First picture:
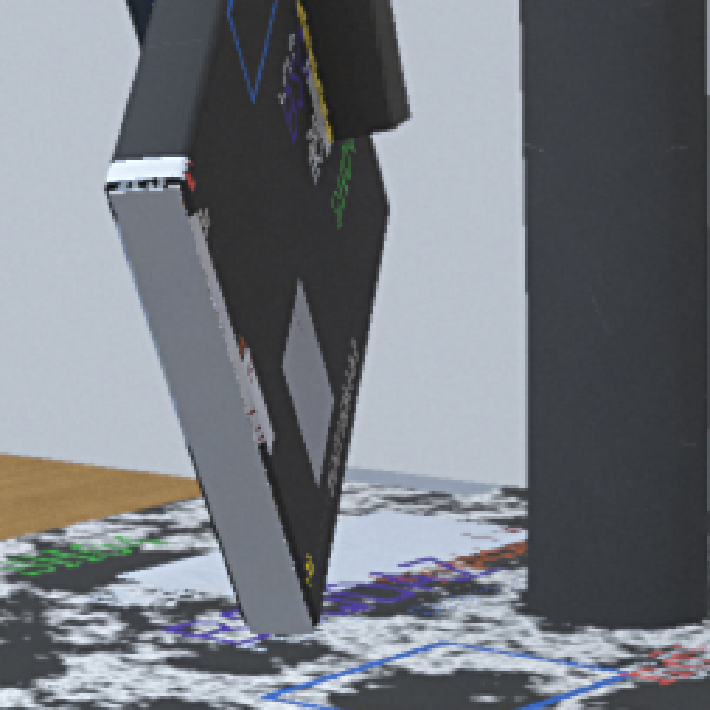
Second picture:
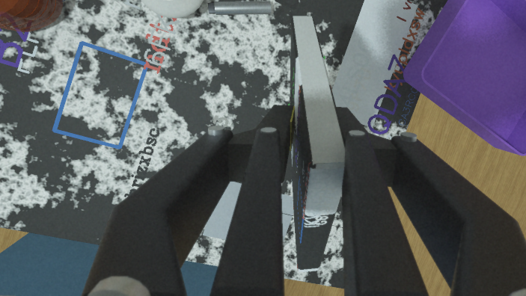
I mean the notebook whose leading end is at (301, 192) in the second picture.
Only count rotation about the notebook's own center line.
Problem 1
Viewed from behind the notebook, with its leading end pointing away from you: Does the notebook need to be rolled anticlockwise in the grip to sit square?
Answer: No
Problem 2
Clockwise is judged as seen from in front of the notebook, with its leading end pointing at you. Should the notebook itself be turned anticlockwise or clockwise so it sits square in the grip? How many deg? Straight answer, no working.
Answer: 7 deg anticlockwise
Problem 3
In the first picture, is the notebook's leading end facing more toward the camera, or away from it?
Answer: Toward
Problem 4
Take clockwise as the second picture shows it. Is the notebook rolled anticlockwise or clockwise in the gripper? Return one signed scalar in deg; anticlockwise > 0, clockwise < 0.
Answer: 7
